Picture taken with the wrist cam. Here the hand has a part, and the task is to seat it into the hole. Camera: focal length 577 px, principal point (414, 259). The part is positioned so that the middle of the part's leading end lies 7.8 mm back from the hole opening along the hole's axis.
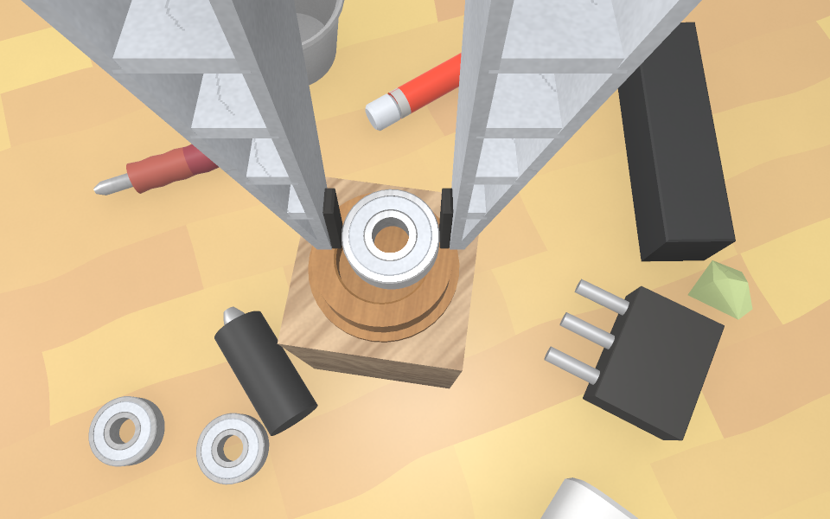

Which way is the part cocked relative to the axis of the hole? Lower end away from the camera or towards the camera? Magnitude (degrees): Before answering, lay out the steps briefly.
If it were straight, the part would be seen about 19° from end-on
It's seen about 16° from end-on
Its top leans 19 - 16 = 3° towards the camera, so its lower end points away from the camera
Answer: Away, 3 deg
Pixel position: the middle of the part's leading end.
(392, 243)
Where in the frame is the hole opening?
(382, 256)
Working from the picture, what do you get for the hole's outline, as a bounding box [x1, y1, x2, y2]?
[335, 213, 428, 302]
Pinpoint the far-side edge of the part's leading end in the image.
(385, 199)
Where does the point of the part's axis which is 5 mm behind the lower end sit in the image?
(390, 236)
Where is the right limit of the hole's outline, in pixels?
(427, 250)
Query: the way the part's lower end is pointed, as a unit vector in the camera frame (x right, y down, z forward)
[0.02, 0.24, 0.97]
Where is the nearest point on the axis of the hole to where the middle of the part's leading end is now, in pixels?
(380, 245)
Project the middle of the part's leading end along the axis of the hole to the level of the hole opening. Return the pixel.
(393, 254)
